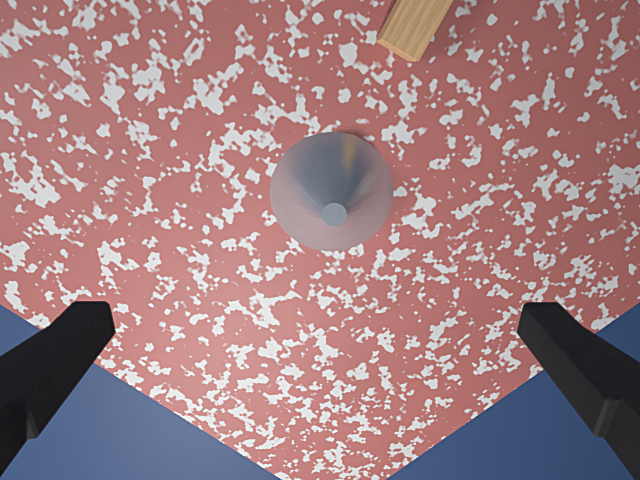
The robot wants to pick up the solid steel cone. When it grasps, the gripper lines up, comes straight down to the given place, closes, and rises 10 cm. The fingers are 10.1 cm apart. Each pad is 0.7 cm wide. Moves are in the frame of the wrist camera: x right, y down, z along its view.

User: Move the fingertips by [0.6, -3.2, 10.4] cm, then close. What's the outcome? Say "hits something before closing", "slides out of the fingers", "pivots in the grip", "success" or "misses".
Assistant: misses

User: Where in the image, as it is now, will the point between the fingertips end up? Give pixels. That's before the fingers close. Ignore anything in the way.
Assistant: [330, 215]

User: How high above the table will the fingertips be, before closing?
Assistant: 3.9 cm

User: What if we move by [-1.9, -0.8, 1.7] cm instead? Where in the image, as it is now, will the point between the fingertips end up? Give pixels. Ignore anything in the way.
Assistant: [251, 280]

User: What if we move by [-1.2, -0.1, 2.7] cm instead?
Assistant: [280, 297]

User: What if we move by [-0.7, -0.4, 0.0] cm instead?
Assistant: [290, 299]
